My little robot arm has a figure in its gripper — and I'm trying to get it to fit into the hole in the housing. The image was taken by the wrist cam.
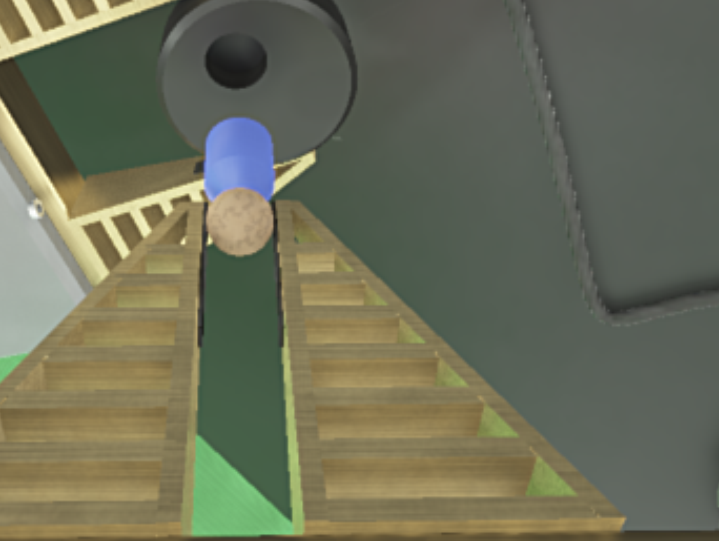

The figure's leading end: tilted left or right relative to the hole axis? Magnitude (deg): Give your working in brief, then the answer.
Leading end at (239, 144)
30 mm back along its center line: (240, 240)
If it were straight, that would be at (240, 240)
The difference has a component of 0.0 px right
At about 5.84 px/mm, that's 0.0 / 5.84 = 0.0 mm
Its rear end leans asin(0.0 / 30) = 0° that way
Answer: 0°
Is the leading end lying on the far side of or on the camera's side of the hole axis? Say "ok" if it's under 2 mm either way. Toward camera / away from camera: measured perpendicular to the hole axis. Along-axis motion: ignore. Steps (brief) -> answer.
Leading end at (239, 144), hole at (236, 61)
Gap along the axis ≈ 18.1 mm
Pushed straight in, it lands at (238, 100)
Its miss has a component of 38.5 px away from the camera
Scale that way ≈ 3.99 px/mm
Offset = 38.5 / 3.99 = 9.6 mm
Answer: far side
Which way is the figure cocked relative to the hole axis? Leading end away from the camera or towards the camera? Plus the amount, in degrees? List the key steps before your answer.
If it were straight, the figure would be seen about 33° from end-on
It's seen about 33° from end-on
Its rear end leans 33 - 33 = 0°
Answer: 0°
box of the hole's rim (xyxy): [204, 33, 267, 89]
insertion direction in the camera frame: [-0.01, -0.54, 0.84]
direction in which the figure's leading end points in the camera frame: [-0.01, -0.54, 0.84]
